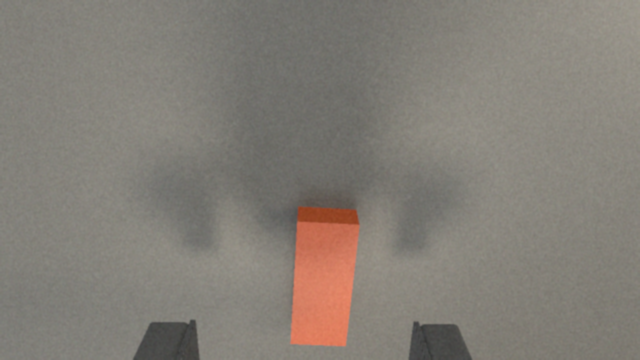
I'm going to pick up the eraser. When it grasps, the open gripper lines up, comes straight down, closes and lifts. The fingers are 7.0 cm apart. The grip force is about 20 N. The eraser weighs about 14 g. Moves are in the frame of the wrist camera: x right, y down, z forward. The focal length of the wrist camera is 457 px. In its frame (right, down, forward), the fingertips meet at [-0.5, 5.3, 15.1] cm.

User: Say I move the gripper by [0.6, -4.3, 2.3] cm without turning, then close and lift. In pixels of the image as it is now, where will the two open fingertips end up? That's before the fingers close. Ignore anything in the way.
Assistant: [231, 204] and [414, 207]

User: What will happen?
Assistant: It's held firmly, and lifts cleanly.

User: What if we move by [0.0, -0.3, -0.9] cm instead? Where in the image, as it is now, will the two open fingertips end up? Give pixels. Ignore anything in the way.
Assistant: [190, 340] and [416, 341]

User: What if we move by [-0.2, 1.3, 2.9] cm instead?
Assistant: [213, 346] and [391, 347]
